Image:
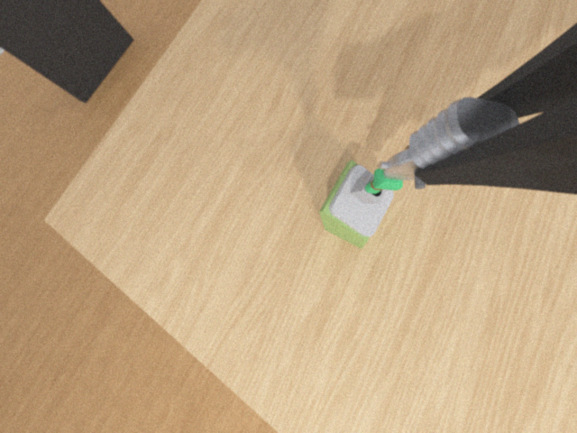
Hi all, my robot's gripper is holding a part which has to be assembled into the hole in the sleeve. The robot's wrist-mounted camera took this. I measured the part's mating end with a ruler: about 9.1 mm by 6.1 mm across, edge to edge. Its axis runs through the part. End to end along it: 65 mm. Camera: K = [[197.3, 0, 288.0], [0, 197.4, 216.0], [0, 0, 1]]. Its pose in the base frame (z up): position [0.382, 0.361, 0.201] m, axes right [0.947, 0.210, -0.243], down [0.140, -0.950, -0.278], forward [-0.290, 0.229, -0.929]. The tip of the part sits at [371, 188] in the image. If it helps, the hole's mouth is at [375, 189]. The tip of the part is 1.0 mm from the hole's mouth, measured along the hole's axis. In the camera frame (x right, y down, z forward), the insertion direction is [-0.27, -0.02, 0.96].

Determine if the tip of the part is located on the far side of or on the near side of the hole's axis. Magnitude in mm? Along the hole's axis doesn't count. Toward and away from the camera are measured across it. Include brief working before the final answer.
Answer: Tip at [371, 188], hole at [375, 189]
Gap along the axis ≈ 1.0 mm
Pushed straight in, it lands at [370, 189]
Its miss has a component of 4.9 px to the near side
Scale that way ≈ 1.34 px/mm
Offset = 4.9 / 1.34 = 3.7 mm
So: 3.7 mm to the near side
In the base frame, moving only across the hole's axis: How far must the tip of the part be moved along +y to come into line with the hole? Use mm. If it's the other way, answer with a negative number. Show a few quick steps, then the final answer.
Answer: Move toward the bottom of the picture ≈ 0.7 mm, along [0.27, -0.89, -0.37]
Move to the far side ≈ 3.6 mm, along [0.80, 0.43, -0.42]
y: 0.7 × -0.89 + 3.6 × 0.43 = 0.9 mm
So: 0.9
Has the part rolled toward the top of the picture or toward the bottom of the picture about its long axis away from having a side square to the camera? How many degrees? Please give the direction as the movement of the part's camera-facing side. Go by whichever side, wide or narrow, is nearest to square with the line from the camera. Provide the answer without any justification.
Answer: 34° up
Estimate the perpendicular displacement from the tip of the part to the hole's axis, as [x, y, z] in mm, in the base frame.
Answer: [3.1, 0.9, -1.8]
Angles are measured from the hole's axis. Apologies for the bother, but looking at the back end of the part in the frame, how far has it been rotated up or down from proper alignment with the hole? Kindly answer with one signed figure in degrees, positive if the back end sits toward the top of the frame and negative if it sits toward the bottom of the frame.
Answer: +13°
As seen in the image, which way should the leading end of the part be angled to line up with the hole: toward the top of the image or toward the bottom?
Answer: top
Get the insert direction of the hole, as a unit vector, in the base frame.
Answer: [-0.53, 0.18, -0.83]
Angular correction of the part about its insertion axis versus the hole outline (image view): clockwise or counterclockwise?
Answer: clockwise
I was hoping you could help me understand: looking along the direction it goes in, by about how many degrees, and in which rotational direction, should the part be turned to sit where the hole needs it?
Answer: 26° clockwise
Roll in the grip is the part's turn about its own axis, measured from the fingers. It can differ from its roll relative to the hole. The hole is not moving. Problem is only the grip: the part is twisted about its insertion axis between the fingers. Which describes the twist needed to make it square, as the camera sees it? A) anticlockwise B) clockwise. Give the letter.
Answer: B
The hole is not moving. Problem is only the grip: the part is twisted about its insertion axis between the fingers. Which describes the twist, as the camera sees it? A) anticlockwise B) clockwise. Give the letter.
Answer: A
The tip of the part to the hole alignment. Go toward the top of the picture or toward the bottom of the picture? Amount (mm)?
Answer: 0.7 mm down
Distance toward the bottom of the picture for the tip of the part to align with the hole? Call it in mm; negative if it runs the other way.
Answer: 0.7
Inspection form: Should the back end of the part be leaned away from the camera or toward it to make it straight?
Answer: The back end should be leaned 5° away from the camera.
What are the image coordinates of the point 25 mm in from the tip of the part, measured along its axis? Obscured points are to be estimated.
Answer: [398, 173]
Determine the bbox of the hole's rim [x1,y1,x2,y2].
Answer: [368, 182, 381, 196]
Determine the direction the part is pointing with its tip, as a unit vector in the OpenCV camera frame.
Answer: [-0.15, 0.18, 0.97]
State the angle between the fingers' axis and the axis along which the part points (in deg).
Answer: 11
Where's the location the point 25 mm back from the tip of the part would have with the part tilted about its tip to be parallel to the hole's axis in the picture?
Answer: [404, 183]
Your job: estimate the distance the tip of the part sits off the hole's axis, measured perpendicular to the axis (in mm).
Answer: 3.7
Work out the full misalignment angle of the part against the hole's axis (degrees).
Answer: 13
